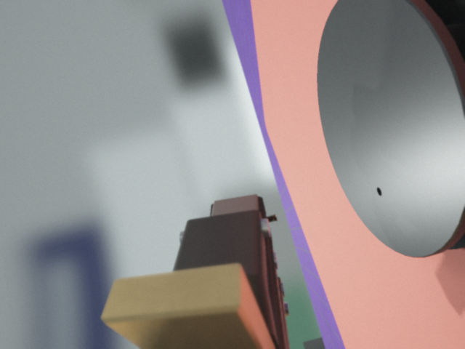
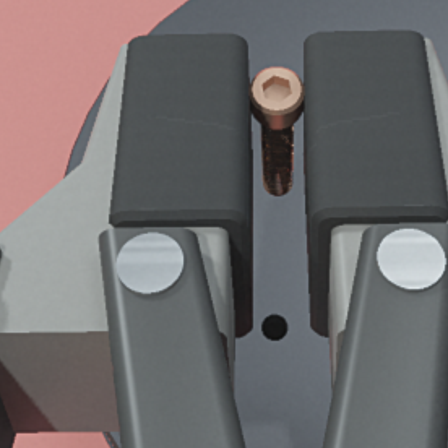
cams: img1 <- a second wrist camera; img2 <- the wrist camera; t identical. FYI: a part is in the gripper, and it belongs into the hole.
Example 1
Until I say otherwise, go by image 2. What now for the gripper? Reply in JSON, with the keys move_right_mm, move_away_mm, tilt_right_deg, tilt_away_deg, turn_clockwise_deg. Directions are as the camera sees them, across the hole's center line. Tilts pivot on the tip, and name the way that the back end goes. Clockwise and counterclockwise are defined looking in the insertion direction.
{"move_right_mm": -0.8, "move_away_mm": -0.2, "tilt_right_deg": 0, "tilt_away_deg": 0, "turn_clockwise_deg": 0}
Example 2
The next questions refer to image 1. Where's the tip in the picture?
[276, 217]
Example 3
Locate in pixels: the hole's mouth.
[379, 191]
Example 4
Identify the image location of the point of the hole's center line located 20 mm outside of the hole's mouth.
[324, 206]
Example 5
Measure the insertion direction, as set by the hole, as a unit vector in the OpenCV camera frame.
[0.96, -0.26, -0.03]
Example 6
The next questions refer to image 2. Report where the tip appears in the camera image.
[277, 182]
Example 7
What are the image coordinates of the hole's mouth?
[274, 327]
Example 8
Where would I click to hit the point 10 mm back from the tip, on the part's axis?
[277, 131]
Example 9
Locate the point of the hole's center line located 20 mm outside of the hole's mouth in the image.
[272, 260]
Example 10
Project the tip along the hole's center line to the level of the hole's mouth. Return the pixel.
[281, 325]
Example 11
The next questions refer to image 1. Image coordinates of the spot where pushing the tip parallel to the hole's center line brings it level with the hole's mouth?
[379, 189]
